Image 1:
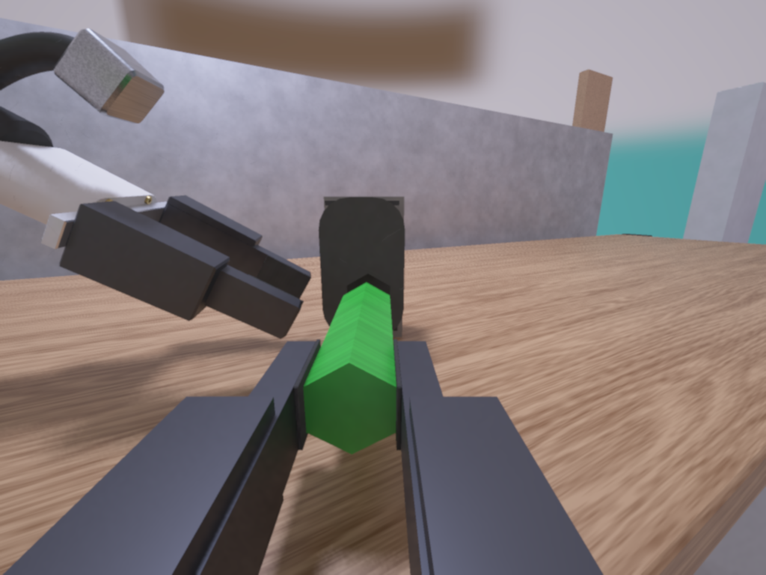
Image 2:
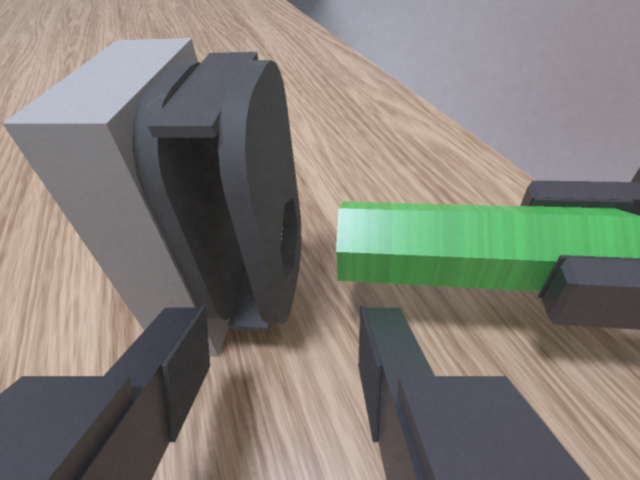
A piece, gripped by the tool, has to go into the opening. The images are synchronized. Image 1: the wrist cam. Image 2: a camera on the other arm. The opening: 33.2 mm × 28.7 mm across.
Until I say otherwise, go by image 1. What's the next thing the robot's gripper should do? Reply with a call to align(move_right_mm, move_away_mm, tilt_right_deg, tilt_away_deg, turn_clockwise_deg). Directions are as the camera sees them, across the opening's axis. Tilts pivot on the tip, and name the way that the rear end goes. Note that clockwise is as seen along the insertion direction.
align(0.0, -0.3, 0, 0, 0)
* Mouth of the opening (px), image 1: x=368, y=298
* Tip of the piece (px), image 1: x=366, y=308
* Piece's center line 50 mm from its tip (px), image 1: x=361, y=343
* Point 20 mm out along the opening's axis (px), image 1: x=366, y=308
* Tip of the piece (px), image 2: x=339, y=240
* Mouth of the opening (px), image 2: x=289, y=237
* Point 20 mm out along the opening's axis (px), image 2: x=341, y=239
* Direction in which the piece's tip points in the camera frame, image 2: [-0.99, -0.04, 0.13]
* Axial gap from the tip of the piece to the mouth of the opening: 19.3 mm
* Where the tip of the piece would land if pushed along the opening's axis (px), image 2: x=289, y=238
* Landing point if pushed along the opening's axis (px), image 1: x=368, y=298
